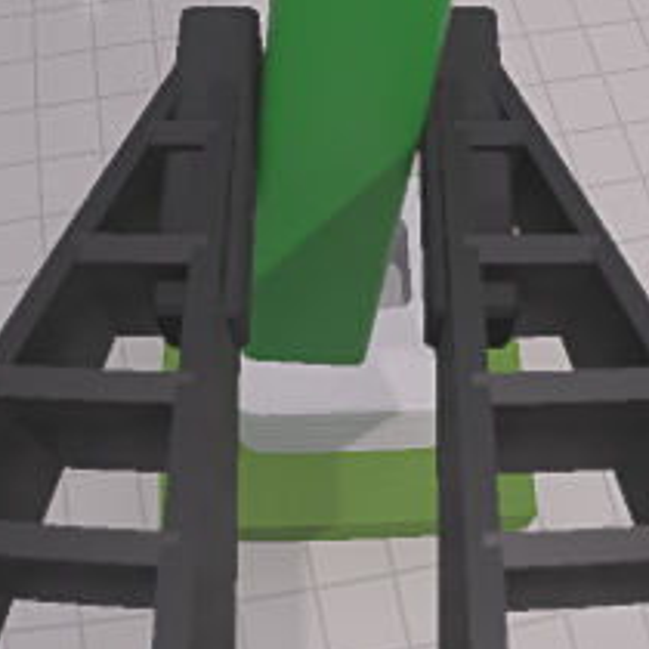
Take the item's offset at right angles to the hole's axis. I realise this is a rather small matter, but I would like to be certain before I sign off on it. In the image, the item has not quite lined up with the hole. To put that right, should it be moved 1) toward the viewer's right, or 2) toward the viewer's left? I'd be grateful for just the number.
1

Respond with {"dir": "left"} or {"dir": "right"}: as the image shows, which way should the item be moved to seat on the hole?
{"dir": "right"}

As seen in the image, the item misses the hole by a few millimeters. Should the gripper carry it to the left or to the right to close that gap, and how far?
To the right, 5.7 mm

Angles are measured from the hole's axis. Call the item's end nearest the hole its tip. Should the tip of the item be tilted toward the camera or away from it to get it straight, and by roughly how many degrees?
Away from the camera, 10°

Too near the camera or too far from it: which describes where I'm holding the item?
Too near the camera.

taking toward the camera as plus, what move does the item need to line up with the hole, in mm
-17.2 mm

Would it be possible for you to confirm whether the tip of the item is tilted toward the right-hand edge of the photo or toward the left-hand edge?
It is tilted toward the left-hand edge.

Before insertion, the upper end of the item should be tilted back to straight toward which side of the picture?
Left
